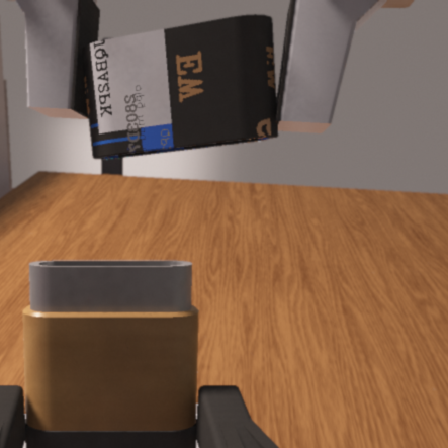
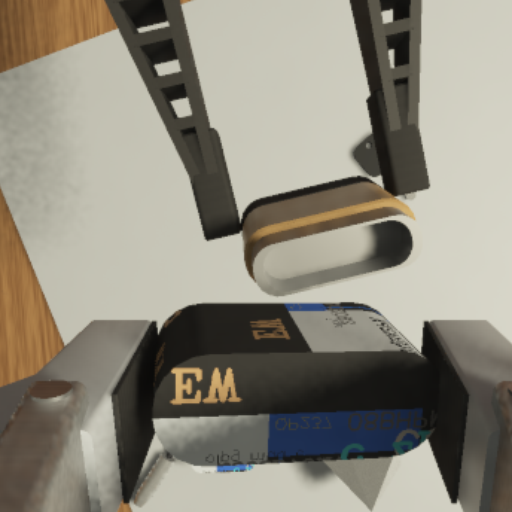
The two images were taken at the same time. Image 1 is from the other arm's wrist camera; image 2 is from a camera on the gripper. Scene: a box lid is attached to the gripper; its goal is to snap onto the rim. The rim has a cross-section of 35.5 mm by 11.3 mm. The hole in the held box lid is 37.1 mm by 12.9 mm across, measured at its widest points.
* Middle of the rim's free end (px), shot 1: (110, 263)
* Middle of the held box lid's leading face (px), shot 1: (182, 148)
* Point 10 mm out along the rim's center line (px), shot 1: (110, 217)
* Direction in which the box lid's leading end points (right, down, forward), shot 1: [0.10, 0.98, 0.18]
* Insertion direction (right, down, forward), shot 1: [0.00, 0.98, 0.18]
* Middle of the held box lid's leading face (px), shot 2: (277, 348)
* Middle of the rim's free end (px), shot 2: (338, 256)
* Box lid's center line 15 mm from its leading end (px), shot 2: (293, 384)
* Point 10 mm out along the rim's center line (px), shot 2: (346, 269)
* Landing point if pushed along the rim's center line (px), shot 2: (269, 302)
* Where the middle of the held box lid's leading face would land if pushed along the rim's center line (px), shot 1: (180, 259)
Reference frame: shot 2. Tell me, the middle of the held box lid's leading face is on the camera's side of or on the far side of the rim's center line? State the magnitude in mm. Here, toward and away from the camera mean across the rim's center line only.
4.3 mm to the far side
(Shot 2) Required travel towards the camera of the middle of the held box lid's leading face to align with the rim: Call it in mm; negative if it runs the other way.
+4.3
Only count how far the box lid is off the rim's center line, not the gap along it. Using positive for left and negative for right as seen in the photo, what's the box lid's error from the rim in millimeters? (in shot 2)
+16.6 mm
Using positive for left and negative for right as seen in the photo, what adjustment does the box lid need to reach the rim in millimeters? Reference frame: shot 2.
-16.6 mm
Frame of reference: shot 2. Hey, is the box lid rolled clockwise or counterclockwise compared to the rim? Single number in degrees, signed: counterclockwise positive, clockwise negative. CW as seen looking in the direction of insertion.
-16
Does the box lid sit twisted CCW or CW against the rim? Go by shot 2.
It sits twisted 16° CW.
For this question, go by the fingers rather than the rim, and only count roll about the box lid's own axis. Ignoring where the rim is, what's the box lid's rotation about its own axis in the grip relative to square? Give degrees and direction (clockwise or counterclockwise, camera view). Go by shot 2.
3° clockwise
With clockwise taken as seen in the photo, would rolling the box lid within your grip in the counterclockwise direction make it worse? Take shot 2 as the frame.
No
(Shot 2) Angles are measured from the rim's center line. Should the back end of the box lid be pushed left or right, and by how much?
Left, 6°
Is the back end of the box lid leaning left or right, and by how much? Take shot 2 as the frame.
Right, 6°
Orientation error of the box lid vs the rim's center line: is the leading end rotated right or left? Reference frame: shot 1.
Right
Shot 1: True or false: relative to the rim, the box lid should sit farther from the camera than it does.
False
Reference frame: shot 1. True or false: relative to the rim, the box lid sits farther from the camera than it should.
True
